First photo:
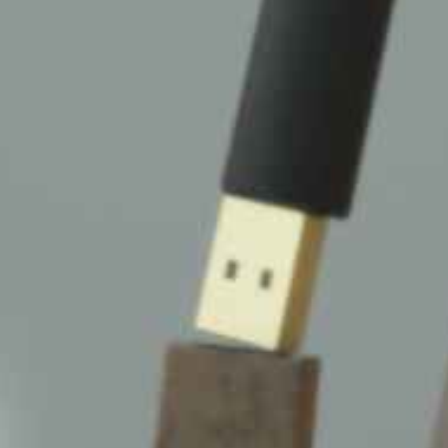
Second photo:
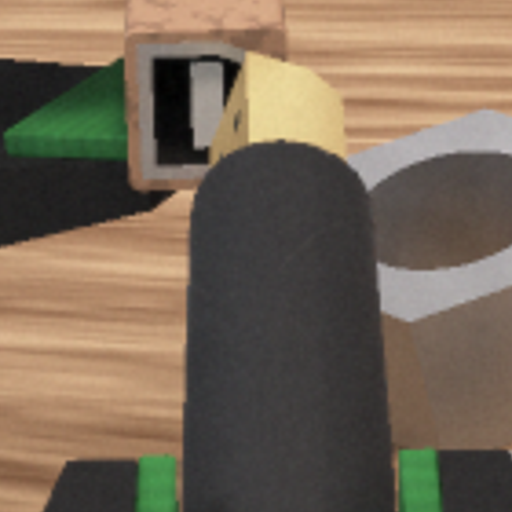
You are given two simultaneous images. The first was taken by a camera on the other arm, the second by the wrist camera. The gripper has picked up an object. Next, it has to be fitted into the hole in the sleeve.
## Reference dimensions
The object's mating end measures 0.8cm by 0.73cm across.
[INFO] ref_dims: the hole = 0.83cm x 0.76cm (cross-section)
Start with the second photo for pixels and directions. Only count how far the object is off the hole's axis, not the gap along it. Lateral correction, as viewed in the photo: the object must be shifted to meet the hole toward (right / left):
Left

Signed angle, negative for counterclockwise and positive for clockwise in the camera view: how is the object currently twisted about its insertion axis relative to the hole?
20.3°

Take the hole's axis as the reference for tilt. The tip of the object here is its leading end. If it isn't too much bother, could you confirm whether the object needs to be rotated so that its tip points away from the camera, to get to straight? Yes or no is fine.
Yes

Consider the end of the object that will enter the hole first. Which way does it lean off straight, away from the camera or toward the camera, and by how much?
Toward the camera, 6.6°

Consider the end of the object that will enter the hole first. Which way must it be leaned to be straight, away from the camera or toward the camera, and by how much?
Away from the camera, 6.6°
